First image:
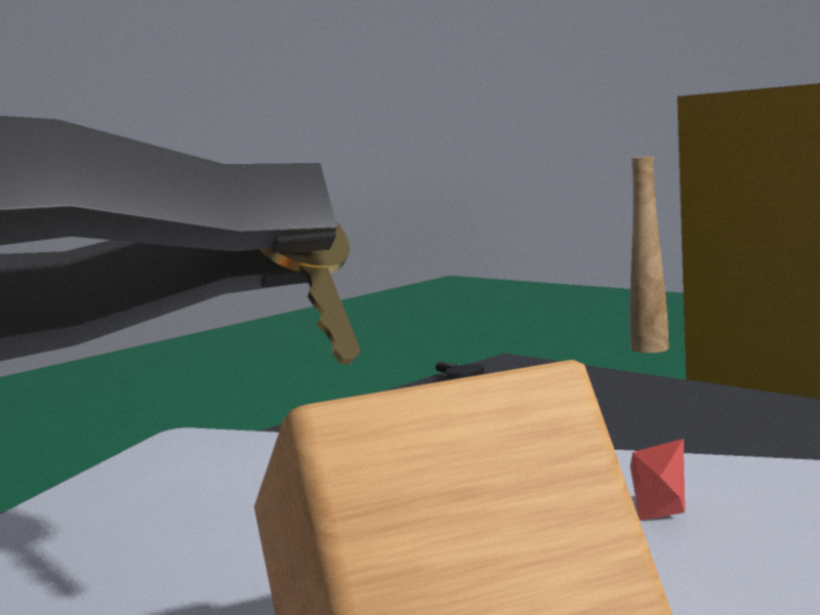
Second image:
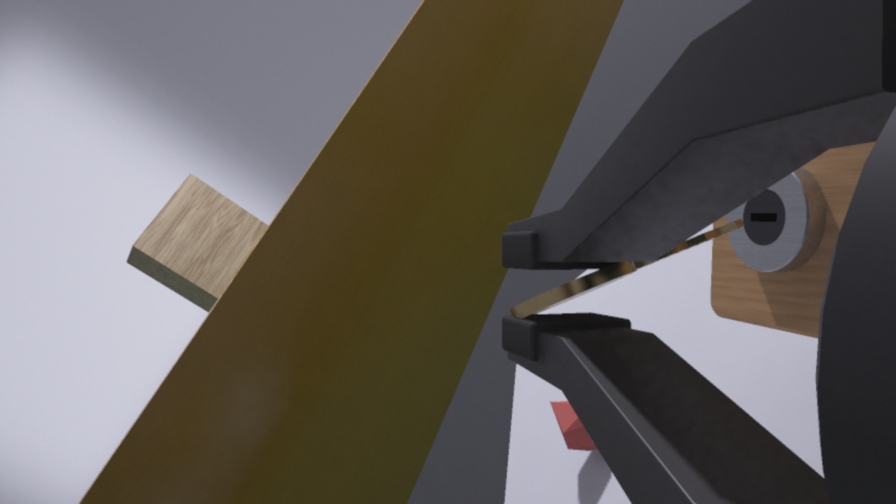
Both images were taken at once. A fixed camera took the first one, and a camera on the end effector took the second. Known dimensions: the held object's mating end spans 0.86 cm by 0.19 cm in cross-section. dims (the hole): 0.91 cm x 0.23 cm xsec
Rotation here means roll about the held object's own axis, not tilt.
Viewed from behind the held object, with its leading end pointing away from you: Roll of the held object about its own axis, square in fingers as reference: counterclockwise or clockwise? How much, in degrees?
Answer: Counterclockwise, 15°
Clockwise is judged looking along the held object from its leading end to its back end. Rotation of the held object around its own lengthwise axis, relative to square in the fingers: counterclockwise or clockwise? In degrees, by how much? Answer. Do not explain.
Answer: Clockwise, 15°
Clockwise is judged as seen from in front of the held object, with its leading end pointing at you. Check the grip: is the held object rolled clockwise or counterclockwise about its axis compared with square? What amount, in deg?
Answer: Clockwise, 15°
